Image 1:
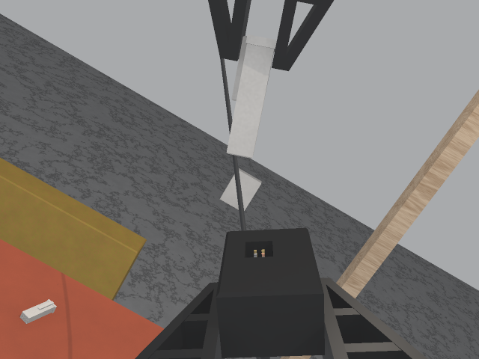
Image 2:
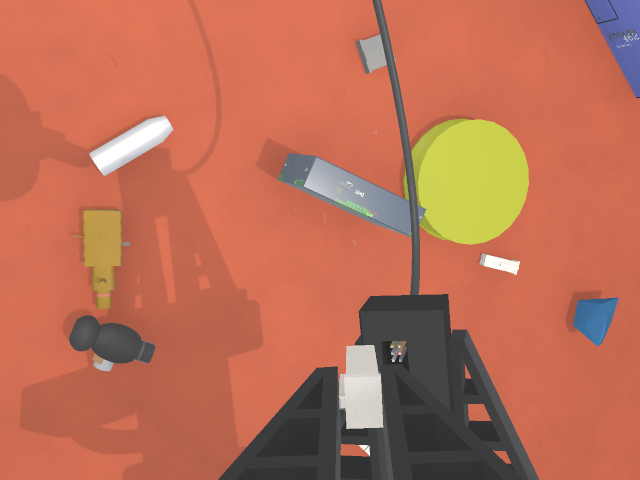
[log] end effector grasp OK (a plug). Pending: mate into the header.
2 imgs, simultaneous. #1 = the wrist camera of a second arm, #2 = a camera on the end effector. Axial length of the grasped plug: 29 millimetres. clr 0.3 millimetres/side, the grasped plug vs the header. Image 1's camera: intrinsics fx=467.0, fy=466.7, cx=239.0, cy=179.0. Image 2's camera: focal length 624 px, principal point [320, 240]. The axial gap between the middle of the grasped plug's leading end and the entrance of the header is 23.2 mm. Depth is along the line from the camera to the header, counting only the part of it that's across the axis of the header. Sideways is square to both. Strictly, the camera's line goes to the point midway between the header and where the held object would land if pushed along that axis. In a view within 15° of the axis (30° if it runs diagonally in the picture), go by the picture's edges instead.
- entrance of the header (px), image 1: [258, 248]
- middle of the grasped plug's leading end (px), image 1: [240, 153]
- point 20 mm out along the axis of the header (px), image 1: [254, 173]
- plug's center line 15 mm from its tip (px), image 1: [251, 95]
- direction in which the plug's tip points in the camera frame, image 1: [-0.19, 0.96, 0.20]
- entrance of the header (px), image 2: [395, 356]
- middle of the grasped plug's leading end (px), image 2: [361, 362]
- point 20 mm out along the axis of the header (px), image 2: [380, 387]
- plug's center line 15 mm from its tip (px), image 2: [362, 381]
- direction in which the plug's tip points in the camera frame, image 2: [0.05, -0.07, 1.00]
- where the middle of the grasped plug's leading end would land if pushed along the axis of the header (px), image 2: [380, 330]
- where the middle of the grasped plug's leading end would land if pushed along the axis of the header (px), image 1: [246, 237]
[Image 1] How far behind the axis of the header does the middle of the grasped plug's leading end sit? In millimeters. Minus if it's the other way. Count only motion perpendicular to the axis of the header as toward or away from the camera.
7.6
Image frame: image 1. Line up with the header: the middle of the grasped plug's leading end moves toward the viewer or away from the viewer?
toward
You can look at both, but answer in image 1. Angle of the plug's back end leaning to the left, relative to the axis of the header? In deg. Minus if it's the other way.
-15
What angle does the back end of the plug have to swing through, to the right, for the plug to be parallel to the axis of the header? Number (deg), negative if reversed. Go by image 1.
-15
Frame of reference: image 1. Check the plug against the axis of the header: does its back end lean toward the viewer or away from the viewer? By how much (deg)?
6° away
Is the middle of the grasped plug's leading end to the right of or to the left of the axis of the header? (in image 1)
left
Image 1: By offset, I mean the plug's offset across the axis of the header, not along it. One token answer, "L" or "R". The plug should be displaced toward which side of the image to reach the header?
R
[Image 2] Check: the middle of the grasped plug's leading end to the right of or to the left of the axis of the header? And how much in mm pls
6.8 mm left
